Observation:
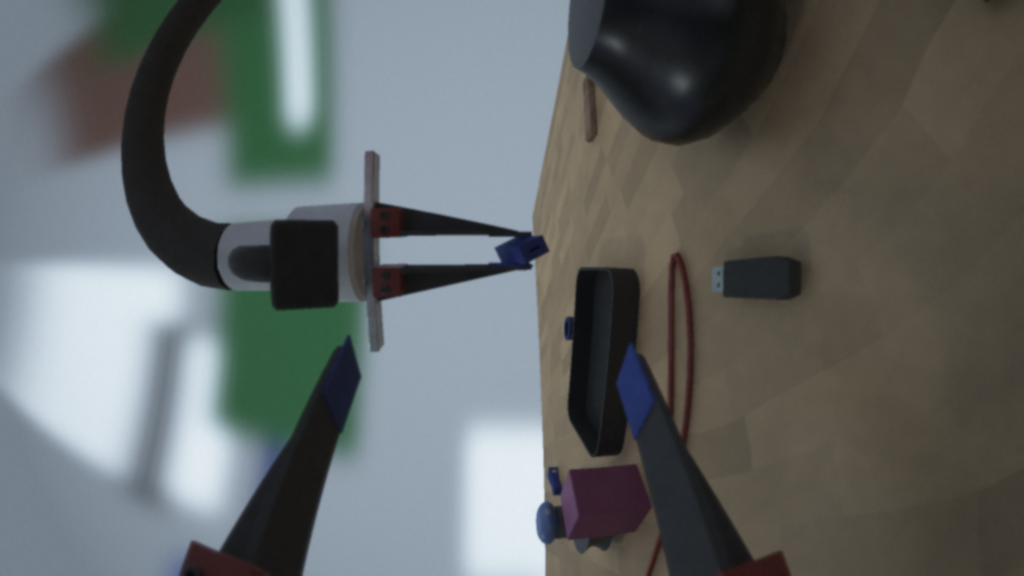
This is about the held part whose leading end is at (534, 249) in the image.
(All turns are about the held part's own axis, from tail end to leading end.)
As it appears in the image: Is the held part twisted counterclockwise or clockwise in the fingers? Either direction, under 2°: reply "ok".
counterclockwise
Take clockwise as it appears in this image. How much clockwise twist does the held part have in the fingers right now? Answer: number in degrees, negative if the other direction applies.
-25
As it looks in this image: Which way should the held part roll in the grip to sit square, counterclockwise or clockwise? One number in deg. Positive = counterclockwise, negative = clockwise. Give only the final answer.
-25
